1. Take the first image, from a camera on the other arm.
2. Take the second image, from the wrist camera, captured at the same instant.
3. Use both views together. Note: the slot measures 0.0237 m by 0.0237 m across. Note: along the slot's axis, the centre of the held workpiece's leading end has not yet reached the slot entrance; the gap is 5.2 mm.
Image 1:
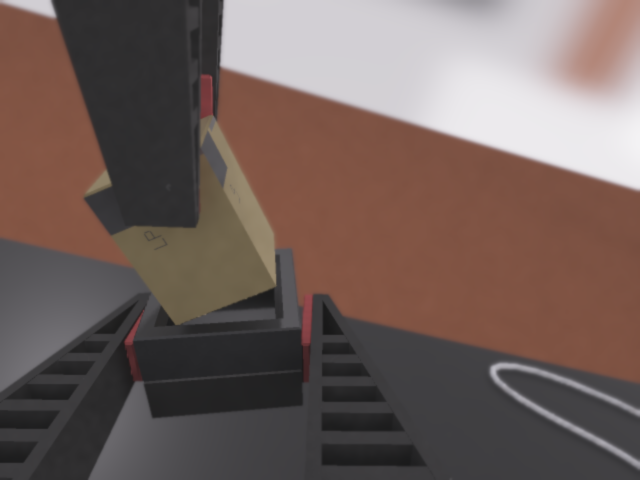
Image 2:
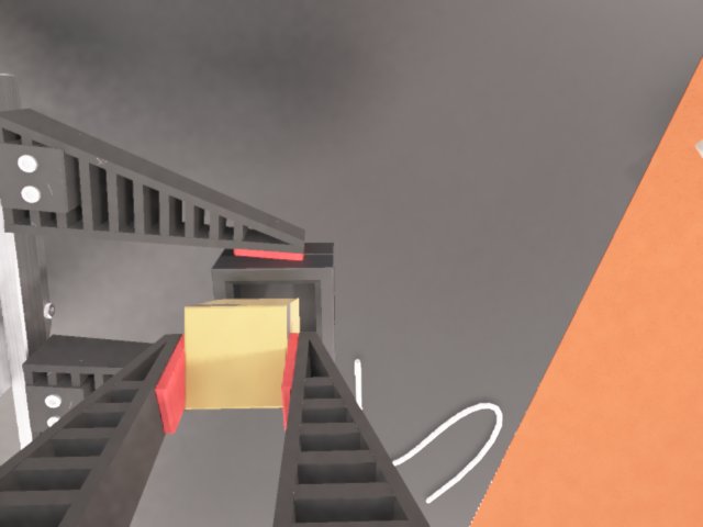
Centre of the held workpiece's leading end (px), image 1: (230, 276)
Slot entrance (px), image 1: (224, 286)
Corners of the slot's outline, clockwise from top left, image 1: (181, 263), (273, 258), (275, 313), (164, 320)
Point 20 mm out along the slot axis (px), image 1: (215, 210)
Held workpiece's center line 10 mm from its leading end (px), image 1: (208, 241)
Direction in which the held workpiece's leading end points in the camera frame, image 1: [0.36, 0.80, 0.49]
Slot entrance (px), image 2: (275, 323)
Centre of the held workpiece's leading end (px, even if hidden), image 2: (259, 338)
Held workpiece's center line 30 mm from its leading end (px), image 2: (237, 355)
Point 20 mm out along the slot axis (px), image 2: (266, 359)
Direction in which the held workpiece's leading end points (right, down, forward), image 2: [-0.02, 0.02, 1.00]
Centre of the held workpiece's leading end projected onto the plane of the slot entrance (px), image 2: (262, 329)
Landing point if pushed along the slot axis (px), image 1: (232, 295)
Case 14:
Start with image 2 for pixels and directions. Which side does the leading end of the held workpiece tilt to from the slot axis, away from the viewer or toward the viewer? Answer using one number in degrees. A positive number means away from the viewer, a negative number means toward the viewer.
21
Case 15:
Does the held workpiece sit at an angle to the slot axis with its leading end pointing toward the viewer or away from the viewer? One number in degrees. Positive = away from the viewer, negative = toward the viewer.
21
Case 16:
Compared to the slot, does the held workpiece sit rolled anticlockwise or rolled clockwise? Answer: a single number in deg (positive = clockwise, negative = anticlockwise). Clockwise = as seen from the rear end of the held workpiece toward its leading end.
0
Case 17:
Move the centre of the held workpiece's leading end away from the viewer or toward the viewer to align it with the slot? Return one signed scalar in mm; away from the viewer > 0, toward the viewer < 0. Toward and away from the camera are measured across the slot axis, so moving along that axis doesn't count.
-3.1
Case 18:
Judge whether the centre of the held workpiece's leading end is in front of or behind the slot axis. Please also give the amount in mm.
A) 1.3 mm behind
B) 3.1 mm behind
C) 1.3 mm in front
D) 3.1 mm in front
B
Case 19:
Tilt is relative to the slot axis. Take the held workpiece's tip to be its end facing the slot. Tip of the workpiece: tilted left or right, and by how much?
Right by 6°
